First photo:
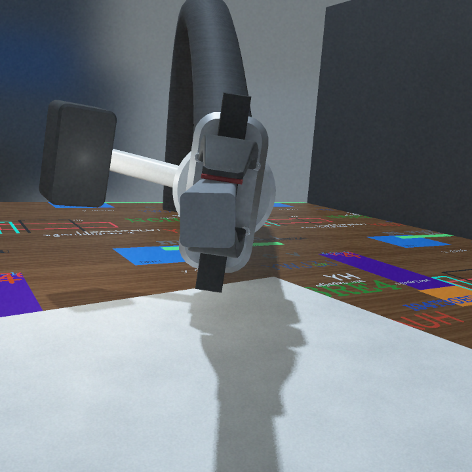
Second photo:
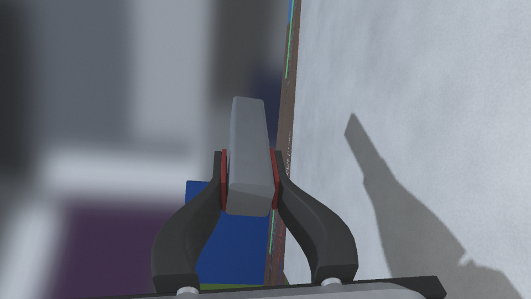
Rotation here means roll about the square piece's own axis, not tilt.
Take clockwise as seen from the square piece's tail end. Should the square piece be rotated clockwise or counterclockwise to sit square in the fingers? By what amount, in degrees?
counterclockwise, 7°
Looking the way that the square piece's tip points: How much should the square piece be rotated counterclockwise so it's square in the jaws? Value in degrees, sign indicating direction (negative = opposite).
7
